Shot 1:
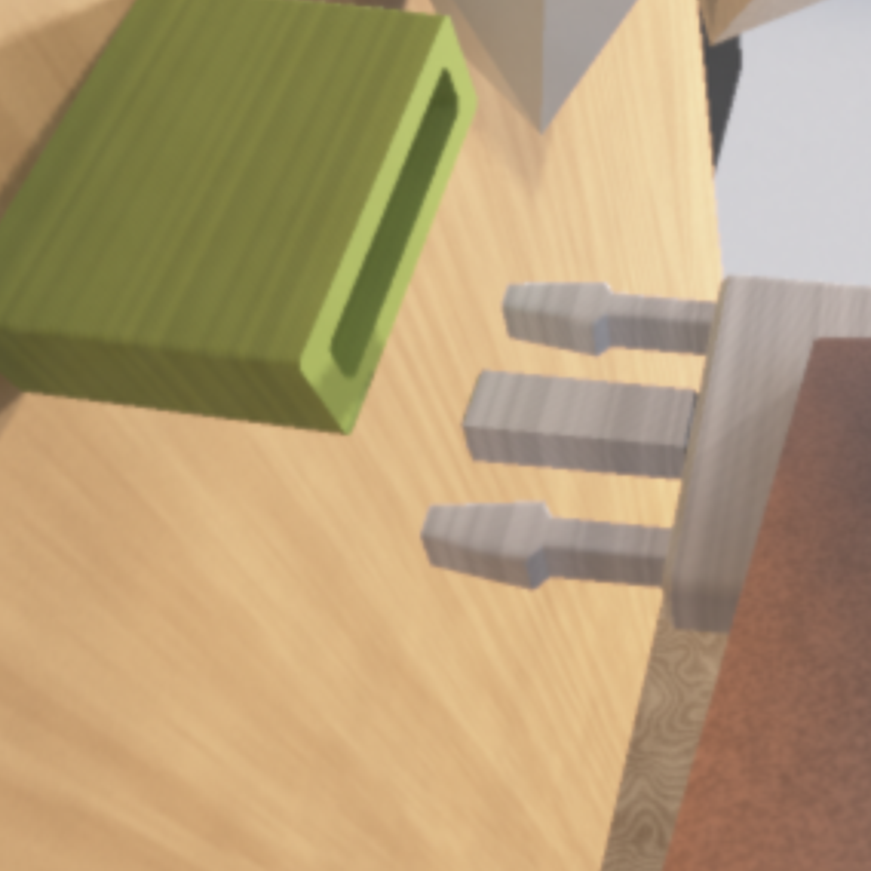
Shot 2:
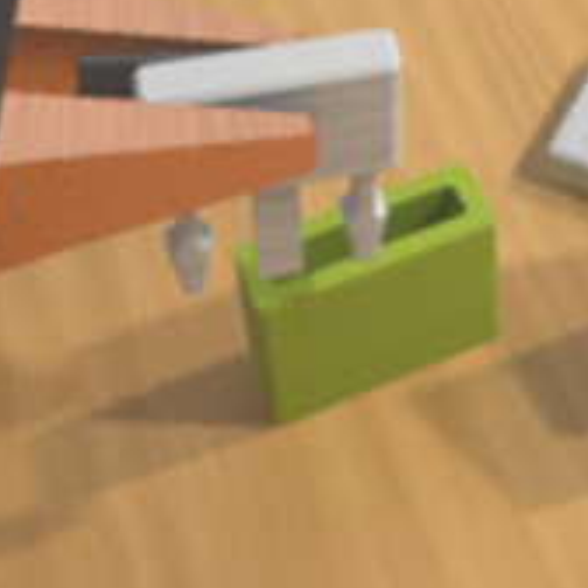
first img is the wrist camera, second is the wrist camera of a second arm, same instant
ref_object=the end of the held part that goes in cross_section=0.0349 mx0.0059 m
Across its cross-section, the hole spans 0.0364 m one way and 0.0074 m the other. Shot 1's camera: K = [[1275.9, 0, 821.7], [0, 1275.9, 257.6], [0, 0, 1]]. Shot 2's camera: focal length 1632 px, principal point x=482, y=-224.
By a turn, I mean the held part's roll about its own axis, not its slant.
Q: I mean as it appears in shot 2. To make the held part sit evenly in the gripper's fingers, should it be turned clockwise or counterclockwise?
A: Clockwise
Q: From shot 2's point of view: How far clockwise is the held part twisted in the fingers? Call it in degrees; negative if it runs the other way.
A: -5
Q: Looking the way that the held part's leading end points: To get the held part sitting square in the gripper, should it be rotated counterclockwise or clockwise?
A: Clockwise
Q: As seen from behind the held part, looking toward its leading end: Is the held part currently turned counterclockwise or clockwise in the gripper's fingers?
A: Counterclockwise
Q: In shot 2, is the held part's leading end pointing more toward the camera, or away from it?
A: Away
